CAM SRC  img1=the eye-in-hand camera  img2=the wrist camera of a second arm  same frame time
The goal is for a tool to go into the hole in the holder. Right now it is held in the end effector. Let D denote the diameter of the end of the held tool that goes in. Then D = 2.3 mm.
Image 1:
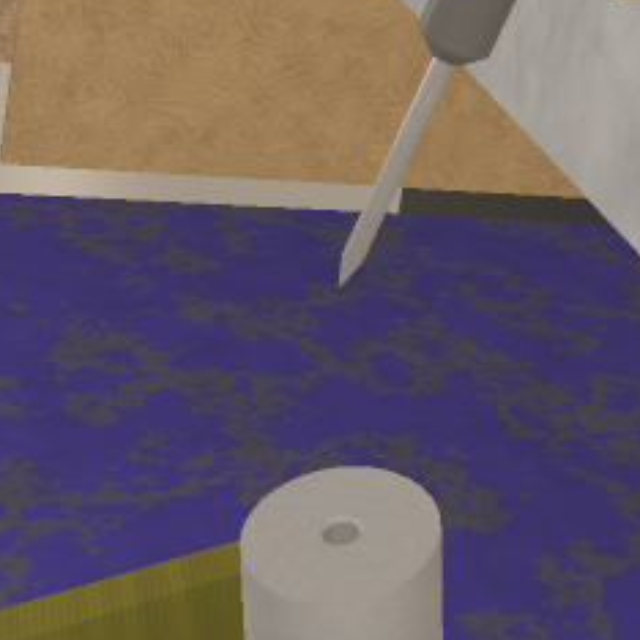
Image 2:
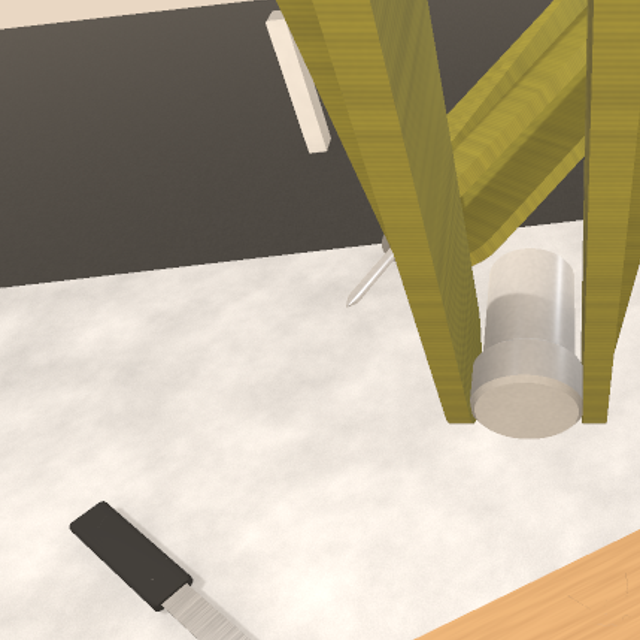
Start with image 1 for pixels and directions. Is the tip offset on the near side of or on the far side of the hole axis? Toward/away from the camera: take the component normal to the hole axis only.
Far side
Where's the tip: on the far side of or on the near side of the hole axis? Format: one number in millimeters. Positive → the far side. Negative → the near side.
37
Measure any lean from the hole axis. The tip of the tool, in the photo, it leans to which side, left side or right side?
left
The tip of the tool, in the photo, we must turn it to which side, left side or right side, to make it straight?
right
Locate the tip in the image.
[339, 285]
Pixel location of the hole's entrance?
[341, 530]
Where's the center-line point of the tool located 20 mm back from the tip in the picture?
[416, 121]
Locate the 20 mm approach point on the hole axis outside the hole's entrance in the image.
[334, 301]
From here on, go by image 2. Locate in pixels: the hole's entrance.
[532, 278]
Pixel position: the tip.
[346, 306]
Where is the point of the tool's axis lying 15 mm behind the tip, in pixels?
[374, 273]
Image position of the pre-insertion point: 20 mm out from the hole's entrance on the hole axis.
[535, 203]
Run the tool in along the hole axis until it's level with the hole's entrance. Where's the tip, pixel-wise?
[346, 307]
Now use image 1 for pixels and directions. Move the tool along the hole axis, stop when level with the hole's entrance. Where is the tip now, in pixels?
[339, 287]
